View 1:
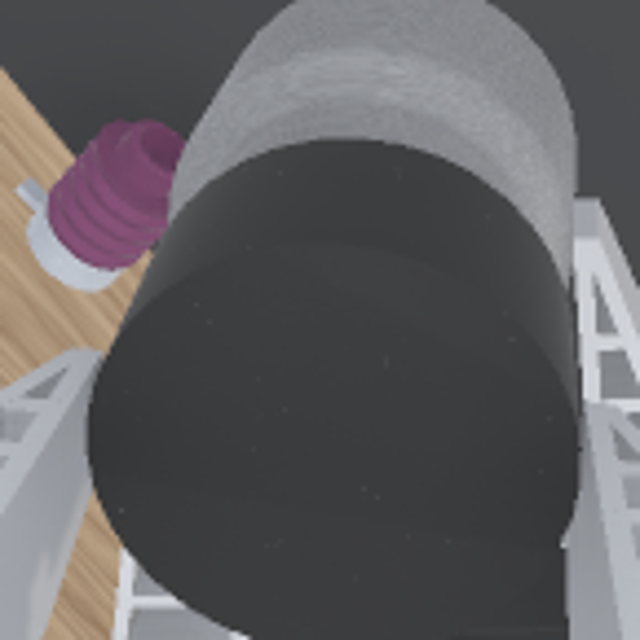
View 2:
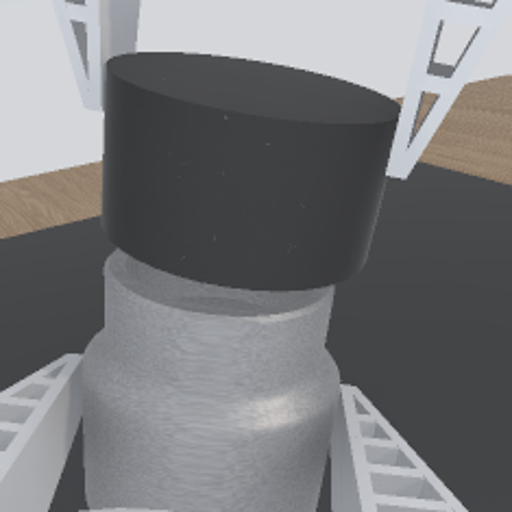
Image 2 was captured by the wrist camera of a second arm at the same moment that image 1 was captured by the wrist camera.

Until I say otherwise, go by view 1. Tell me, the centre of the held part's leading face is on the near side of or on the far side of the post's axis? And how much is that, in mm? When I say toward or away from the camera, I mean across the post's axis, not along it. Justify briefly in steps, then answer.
View 1: leading end at (354, 341), post at (345, 323)
View 2: leading end at (235, 234), post at (221, 268)
Let g be the gap along the axis, d the offset away from view 1's camera, and s the offset to the right in view 1
s ≈ 1.8 mm
In view 1 it looks 1.9 mm out along the axis: 0.49 g + 0.87 d - 0.01 s = 1.9
In view 2 it looks 7.0 mm out along the axis: 0.93 g - 0.33 d - 0.16 s = 7.0
Solving: g = 7.2 mm, d = -1.8 mm
Answer: near side, 1.8 mm
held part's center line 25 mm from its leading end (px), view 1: (335, 449)
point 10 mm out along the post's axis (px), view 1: (334, 360)
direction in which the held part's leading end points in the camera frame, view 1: [0.07, -0.55, 0.83]
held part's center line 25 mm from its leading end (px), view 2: (253, 105)
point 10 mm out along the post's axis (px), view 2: (225, 221)
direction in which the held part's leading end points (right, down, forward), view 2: [-0.14, 0.81, 0.57]
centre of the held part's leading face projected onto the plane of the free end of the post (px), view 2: (232, 267)
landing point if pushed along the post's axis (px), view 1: (362, 315)
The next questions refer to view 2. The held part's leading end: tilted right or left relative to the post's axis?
left
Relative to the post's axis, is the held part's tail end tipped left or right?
right
